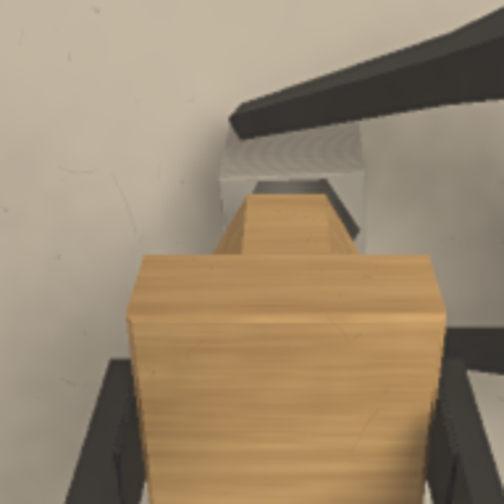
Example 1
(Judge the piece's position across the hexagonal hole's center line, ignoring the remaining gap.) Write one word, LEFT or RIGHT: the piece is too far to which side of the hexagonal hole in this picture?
LEFT
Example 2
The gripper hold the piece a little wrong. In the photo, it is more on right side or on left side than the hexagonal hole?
Left side
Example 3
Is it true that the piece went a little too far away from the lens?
No
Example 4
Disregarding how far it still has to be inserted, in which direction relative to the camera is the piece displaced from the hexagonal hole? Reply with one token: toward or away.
toward
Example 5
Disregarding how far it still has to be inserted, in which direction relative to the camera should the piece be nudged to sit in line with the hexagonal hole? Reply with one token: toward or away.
away
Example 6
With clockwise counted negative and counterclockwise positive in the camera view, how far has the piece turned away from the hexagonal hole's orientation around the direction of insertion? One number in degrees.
-3°
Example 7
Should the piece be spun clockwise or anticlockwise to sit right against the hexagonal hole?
anticlockwise
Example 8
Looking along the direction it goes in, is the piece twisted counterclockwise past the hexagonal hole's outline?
No.
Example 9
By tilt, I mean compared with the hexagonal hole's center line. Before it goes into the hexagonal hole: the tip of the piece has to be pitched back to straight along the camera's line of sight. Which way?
Toward the lens
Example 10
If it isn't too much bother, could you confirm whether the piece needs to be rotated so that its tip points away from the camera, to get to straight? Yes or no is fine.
No
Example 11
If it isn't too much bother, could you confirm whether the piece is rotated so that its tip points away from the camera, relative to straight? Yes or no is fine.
Yes
